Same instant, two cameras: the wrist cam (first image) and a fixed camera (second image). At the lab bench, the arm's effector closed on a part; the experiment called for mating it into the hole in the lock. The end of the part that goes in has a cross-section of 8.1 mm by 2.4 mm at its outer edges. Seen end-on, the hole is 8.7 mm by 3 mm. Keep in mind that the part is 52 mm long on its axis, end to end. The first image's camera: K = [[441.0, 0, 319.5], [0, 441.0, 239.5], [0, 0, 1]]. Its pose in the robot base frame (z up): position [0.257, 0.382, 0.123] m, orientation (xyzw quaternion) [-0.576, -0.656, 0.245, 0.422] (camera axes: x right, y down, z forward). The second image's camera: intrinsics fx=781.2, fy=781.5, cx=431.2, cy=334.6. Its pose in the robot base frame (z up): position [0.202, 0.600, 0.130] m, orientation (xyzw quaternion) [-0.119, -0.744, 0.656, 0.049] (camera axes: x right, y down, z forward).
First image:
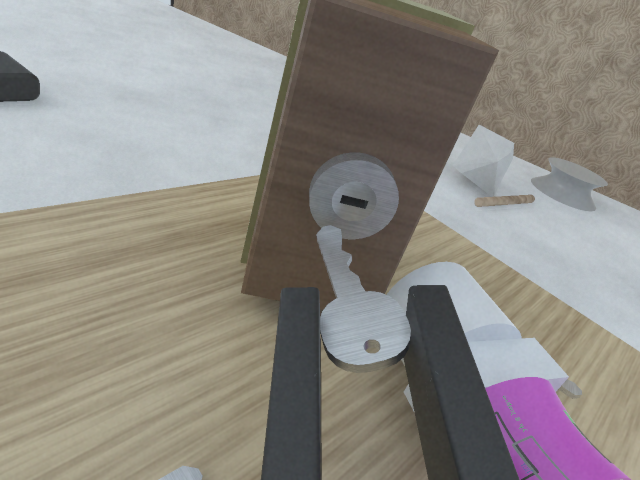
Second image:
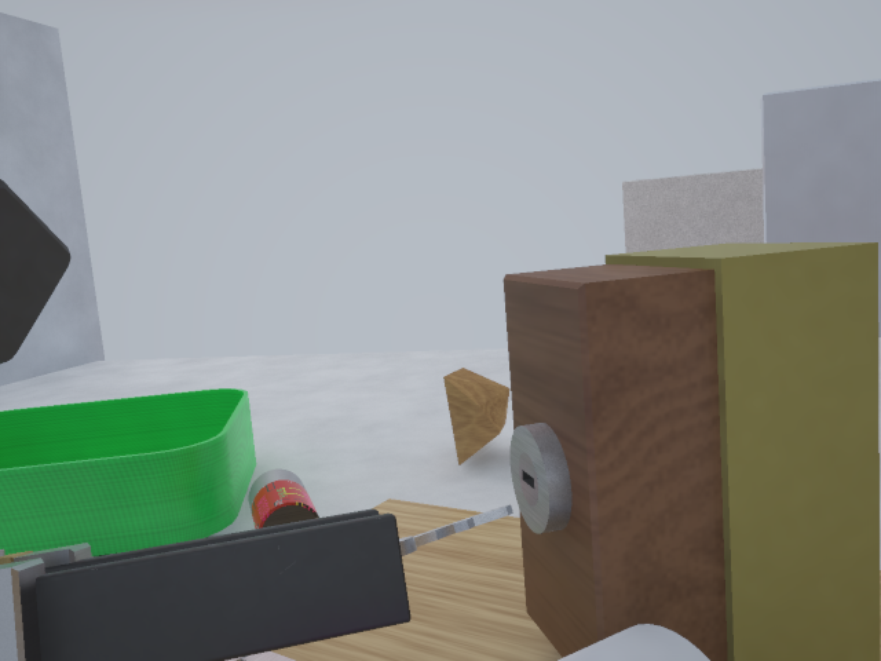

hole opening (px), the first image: (354, 201)
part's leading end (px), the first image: (327, 228)
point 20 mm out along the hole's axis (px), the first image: (360, 236)
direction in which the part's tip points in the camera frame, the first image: [-0.21, -0.63, 0.75]
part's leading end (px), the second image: (510, 509)
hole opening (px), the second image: (528, 479)
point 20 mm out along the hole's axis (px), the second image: (455, 491)
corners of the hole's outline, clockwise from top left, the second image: (522, 469), (534, 478), (534, 489), (522, 479)
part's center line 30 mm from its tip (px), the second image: (410, 543)
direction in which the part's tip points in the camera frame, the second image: [0.88, -0.19, 0.43]
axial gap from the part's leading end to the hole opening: 0.36 cm
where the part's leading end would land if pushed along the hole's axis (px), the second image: (522, 507)
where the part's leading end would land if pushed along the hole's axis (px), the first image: (326, 223)

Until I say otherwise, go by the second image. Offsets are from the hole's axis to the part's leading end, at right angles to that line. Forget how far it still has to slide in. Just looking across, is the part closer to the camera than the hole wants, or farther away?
farther away

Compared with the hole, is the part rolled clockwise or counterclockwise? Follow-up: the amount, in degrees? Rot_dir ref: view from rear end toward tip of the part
counterclockwise, 22 degrees

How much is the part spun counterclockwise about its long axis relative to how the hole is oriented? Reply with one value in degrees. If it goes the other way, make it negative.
+22

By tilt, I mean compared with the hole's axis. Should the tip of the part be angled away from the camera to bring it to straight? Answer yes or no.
no

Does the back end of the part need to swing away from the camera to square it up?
Yes

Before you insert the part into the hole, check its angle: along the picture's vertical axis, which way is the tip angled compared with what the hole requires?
Up

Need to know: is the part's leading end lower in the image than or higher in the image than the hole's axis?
lower

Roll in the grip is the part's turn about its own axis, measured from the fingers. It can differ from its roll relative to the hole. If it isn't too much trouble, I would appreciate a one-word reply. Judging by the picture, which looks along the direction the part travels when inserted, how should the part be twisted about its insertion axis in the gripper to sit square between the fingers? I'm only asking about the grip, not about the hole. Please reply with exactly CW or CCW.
CW

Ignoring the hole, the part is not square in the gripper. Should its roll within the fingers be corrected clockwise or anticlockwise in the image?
Clockwise
